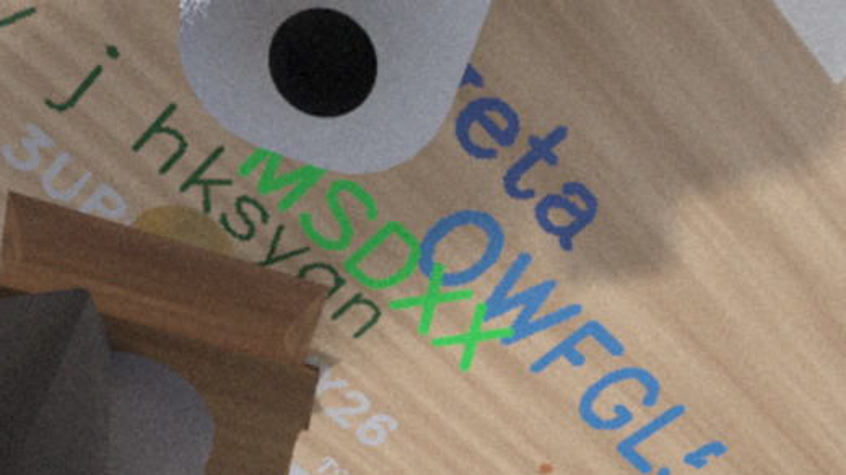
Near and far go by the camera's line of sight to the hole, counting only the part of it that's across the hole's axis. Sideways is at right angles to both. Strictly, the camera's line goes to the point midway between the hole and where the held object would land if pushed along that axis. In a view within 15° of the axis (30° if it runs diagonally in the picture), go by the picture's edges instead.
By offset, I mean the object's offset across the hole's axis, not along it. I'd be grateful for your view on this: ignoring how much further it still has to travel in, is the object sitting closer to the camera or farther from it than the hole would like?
farther

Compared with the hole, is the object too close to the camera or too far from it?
Too far

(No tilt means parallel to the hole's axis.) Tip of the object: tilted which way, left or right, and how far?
2° to the left

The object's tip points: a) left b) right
a

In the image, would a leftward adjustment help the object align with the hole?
No

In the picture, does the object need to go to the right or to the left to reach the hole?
It needs to go to the right.
